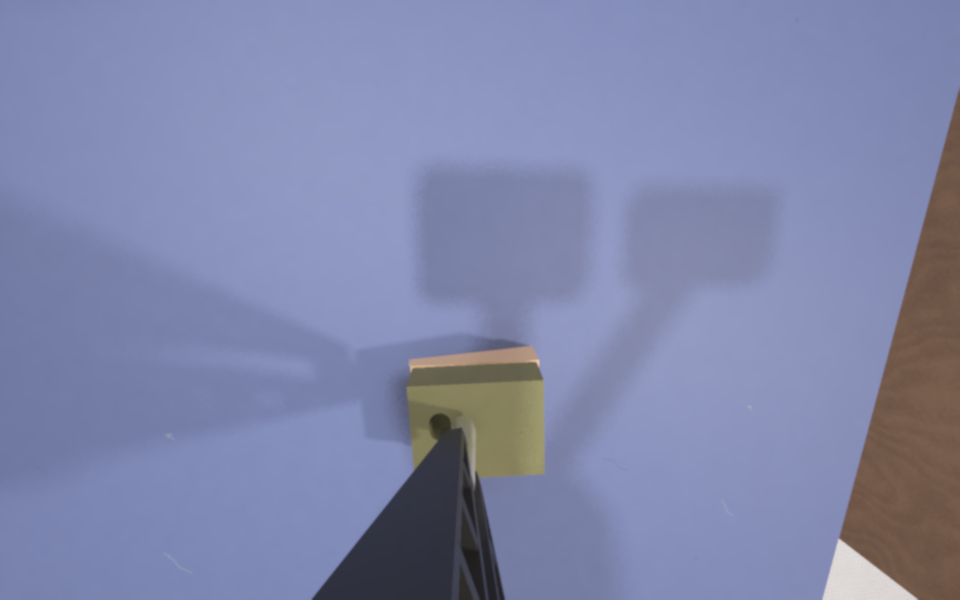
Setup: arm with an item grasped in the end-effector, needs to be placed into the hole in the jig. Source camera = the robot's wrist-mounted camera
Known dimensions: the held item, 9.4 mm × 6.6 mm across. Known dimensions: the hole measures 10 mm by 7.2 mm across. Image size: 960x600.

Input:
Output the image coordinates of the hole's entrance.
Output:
[440, 427]

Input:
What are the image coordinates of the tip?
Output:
[464, 428]

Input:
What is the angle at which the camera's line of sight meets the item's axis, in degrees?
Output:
33°

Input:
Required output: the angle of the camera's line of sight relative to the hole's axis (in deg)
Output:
30°

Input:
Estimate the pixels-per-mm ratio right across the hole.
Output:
3.0

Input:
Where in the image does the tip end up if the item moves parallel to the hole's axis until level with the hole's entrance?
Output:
[464, 424]

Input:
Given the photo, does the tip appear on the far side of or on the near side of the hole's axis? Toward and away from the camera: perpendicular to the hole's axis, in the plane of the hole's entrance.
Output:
near side

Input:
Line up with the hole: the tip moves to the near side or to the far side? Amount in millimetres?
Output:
far side, 1.5 mm

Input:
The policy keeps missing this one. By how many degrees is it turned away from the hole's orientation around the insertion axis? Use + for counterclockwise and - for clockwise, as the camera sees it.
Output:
13°

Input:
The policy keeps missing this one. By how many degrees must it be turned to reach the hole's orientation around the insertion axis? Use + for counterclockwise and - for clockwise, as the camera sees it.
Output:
-13°

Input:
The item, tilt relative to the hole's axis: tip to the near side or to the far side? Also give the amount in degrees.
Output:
near side, 3°

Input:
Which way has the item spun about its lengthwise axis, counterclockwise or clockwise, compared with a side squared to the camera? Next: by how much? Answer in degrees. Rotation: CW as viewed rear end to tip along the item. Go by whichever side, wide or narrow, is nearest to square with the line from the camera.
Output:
counterclockwise, 19°
